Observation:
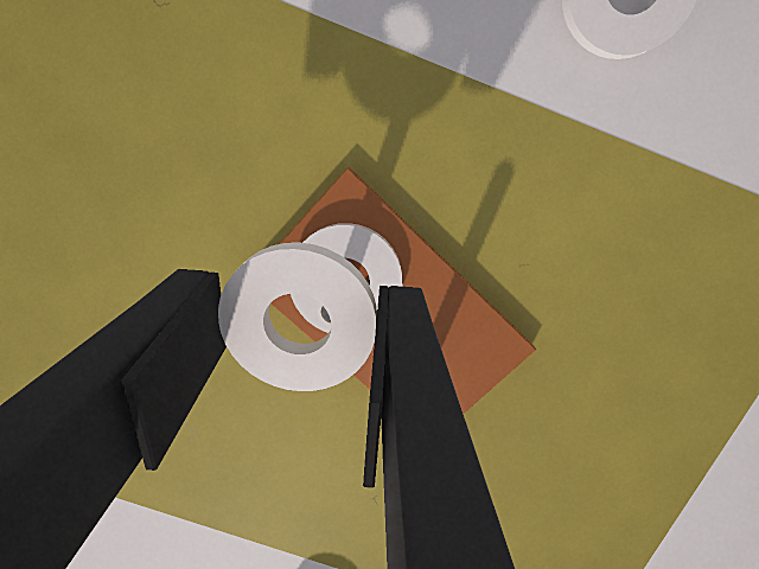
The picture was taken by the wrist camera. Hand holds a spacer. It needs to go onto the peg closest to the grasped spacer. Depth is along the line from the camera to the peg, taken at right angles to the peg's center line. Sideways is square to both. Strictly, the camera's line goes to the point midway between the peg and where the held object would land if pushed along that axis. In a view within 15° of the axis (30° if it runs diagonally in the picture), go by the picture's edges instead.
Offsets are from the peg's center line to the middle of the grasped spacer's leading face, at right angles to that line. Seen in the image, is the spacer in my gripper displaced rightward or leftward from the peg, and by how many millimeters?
Leftward, 7.3 mm

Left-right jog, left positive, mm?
-7.3 mm

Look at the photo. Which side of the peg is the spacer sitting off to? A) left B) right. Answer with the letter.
A

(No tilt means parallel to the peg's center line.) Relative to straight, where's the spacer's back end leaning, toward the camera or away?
It's leaning away from the camera.

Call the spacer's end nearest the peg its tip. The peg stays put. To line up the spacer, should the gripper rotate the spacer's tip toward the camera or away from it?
Rotate the tip 7° away from the camera.

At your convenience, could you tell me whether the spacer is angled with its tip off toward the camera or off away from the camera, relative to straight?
Toward
